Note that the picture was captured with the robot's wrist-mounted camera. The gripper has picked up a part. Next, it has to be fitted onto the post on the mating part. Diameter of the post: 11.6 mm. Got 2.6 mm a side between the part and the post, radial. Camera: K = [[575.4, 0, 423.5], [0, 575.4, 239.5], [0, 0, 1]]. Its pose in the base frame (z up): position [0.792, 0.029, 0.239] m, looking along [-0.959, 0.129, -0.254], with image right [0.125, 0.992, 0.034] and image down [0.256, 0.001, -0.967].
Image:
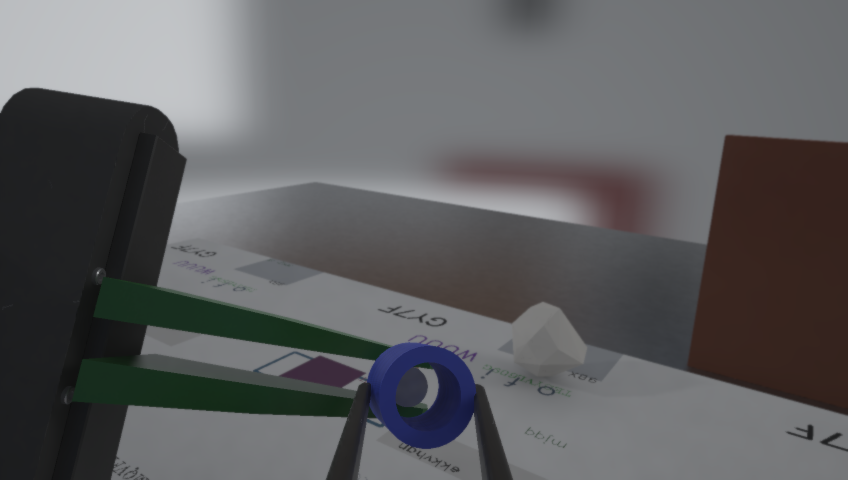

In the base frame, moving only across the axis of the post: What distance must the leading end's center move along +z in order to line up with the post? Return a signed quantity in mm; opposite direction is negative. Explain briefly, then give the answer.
Move right ≈ -0.1 mm, along [0.04, 1.00, 0.00]
Move toward the bottom of the picture ≈ 0.5 mm, along [0.40, -0.02, -0.92]
z: -0.1 × 0.0 + 0.5 × -0.92 = -0.5 mm
Answer: -0.5
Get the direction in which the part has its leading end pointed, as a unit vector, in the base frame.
[-0.92, -0.12, -0.38]
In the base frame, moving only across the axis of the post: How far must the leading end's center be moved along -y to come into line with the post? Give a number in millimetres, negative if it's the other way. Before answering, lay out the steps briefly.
Move right ≈ -0.1 mm, along [0.04, 1.00, 0.00]
Move toward the bottom of the picture ≈ 0.5 mm, along [0.40, -0.02, -0.92]
y: -0.1 × 1.0 + 0.5 × -0.02 = -0.1 mm
Answer: 0.1
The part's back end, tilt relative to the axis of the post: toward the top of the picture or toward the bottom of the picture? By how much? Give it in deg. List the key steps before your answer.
Leading end at (409, 386)
20 mm back along its center line: (427, 396)
If it were straight, that would be at (415, 394)
The difference has a component of 1.5 px toward the bottom of the picture
At about 4.12 px/mm, that's 1.5 / 4.12 = 0.4 mm
Its back end leans asin(0.4 / 20) = 1° that way, so its leading end points toward the top of the picture
Answer: 1° down
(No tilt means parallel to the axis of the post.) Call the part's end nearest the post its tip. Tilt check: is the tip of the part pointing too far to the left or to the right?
left
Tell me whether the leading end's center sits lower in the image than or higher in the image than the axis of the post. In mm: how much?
0.5 mm higher
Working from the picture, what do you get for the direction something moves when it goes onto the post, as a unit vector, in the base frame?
[-0.92, 0.03, -0.40]
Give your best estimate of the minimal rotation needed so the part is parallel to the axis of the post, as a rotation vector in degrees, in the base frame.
[3, -1, -8]
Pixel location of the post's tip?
(408, 386)
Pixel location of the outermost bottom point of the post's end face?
(408, 407)
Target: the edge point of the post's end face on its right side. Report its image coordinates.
(427, 386)
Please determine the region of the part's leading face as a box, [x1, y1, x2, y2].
[366, 342, 451, 432]
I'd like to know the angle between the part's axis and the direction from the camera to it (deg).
15
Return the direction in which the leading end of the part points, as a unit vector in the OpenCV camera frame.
[-0.25, 0.13, 0.96]
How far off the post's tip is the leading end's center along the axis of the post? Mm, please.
Can't tell exactly from nearly end-on: about 1 to 19 mm. A look from the side would settle it.
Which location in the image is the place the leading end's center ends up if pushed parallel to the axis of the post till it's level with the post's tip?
(408, 384)
